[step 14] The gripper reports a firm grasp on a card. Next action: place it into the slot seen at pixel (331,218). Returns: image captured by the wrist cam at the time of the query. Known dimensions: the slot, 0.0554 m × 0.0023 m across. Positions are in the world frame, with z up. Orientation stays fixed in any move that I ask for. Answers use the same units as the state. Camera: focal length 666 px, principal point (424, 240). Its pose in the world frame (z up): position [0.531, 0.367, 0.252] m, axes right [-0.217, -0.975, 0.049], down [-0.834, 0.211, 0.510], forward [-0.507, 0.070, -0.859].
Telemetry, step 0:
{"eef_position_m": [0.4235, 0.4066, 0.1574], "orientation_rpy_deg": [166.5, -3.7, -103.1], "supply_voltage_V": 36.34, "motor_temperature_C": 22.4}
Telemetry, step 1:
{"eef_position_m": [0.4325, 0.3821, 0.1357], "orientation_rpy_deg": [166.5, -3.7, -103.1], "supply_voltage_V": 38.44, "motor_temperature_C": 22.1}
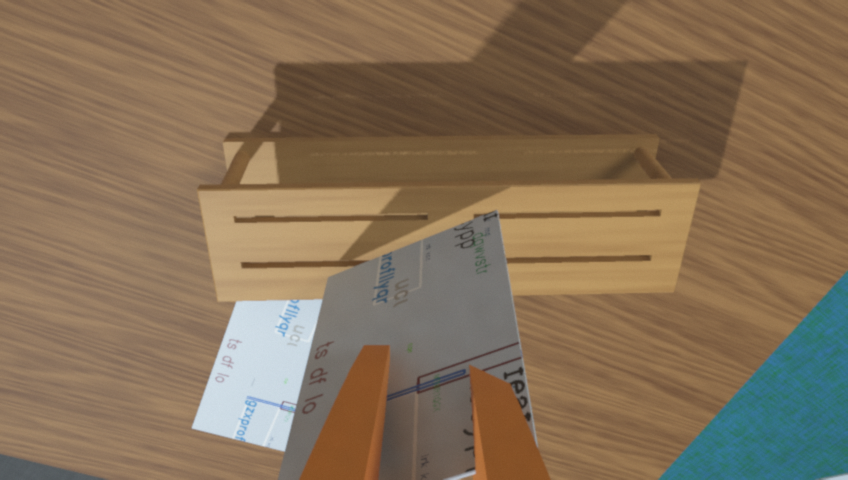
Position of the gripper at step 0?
[0.4235, 0.4066, 0.1574]
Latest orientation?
[166.5, -3.7, -103.1]
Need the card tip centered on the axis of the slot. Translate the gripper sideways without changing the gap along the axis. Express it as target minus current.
[0.0117, 0.0204, 0.0000]
